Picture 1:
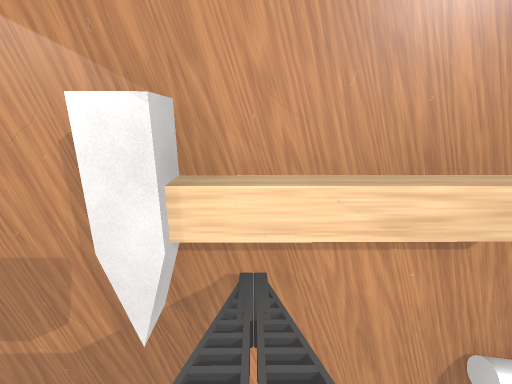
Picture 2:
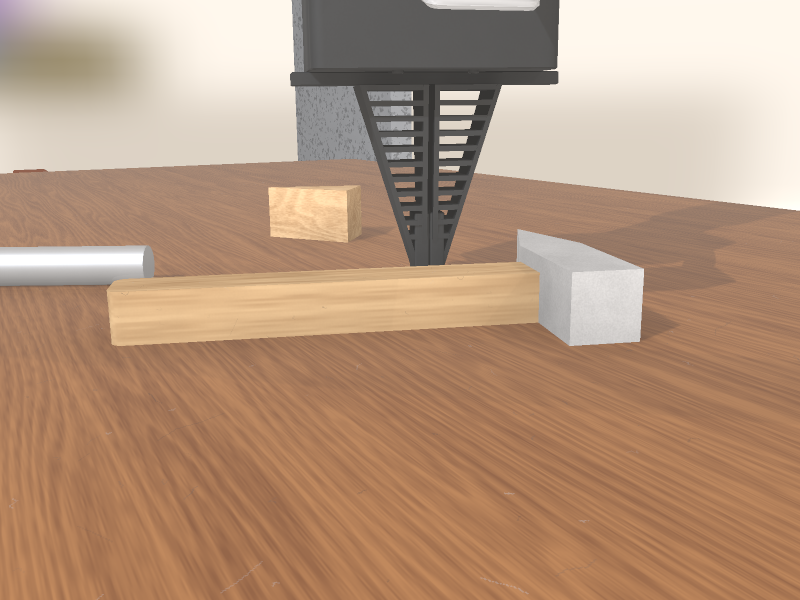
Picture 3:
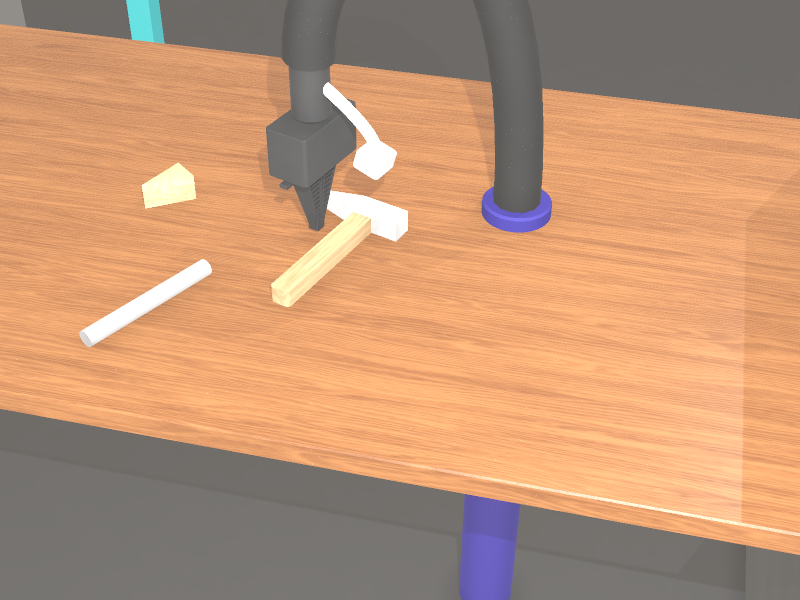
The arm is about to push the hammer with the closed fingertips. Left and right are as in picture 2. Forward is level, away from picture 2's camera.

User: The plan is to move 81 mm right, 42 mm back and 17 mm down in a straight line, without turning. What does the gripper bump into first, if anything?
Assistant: The hammer
